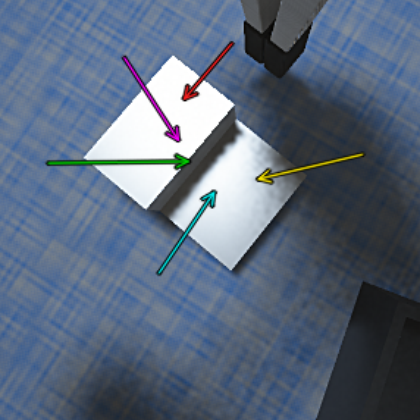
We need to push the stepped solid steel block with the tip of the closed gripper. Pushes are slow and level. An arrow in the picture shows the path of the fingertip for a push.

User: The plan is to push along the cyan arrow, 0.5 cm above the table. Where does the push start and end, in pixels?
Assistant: From (159, 273) to (213, 192)

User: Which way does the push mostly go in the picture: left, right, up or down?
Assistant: up

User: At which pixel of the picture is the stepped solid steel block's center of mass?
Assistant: (190, 157)

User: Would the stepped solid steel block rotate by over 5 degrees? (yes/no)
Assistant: yes
